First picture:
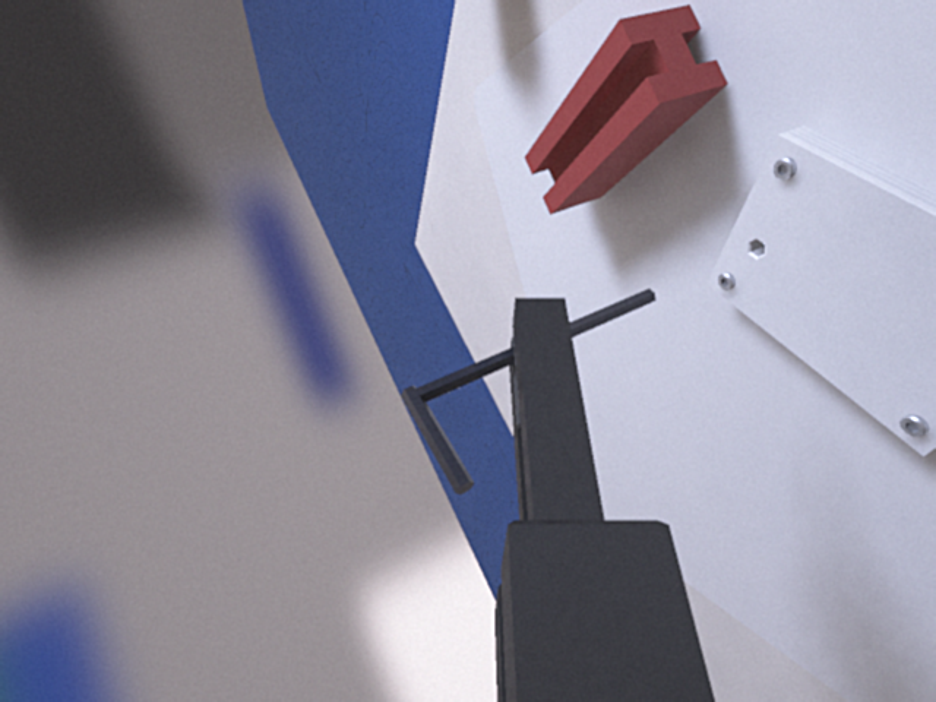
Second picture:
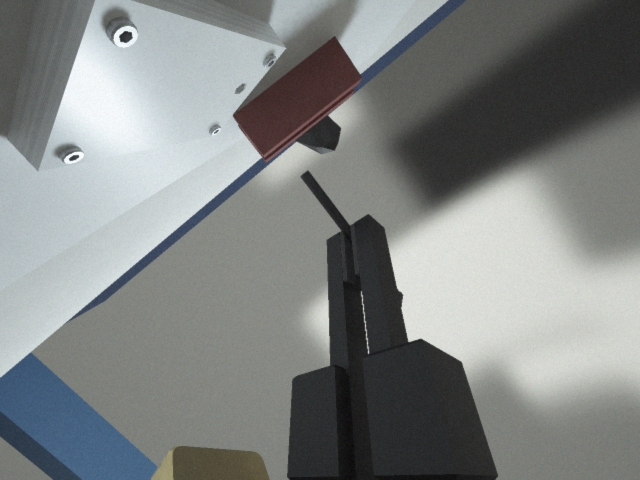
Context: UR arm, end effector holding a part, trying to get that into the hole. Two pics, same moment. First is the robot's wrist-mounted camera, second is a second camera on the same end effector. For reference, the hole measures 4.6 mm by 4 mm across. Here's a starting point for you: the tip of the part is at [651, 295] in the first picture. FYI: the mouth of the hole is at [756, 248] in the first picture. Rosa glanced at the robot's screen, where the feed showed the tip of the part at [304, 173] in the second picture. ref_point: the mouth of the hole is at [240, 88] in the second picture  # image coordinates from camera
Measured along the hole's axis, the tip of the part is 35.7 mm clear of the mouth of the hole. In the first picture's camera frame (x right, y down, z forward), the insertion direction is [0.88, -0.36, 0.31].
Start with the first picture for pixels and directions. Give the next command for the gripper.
It's lined up and straight, so slide it straight in.
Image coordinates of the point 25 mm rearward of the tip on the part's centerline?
[564, 333]
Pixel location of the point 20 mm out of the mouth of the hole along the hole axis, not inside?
[699, 273]
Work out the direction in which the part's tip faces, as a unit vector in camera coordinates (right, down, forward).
[0.88, -0.37, 0.31]
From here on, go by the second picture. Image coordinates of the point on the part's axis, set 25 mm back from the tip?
[344, 226]
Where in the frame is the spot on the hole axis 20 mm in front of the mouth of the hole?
[277, 137]
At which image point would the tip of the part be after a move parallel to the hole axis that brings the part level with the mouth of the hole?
[240, 88]
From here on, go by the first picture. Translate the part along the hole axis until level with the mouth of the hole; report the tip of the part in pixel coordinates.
[757, 249]
